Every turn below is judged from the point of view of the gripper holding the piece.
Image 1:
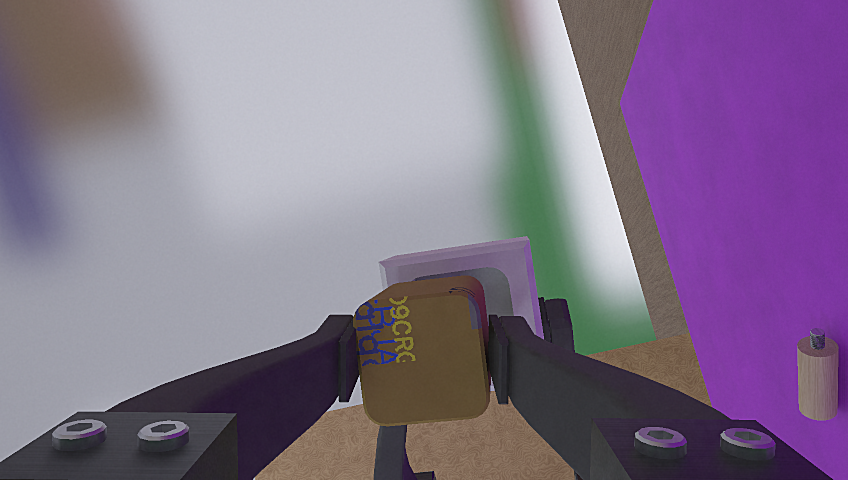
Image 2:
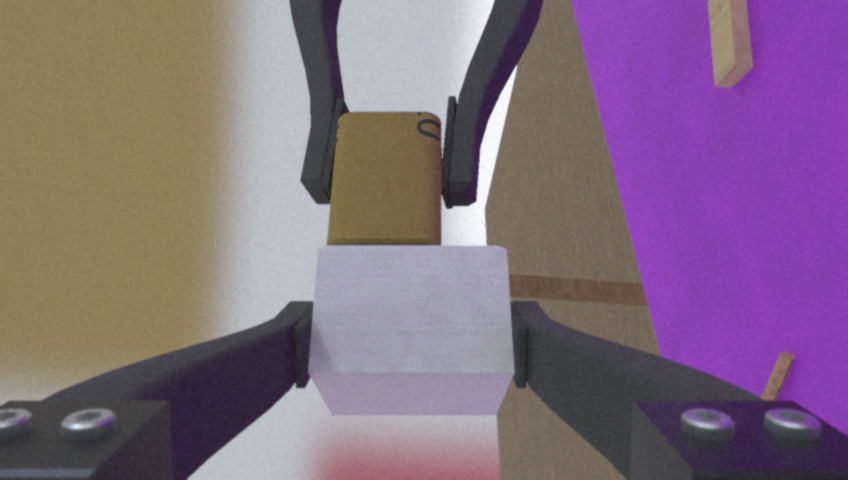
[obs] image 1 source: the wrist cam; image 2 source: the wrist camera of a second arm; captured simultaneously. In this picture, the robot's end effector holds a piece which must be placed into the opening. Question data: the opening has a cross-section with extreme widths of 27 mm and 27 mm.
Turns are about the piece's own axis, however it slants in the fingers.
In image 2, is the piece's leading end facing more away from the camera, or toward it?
toward
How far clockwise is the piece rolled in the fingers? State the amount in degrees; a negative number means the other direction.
-7.4
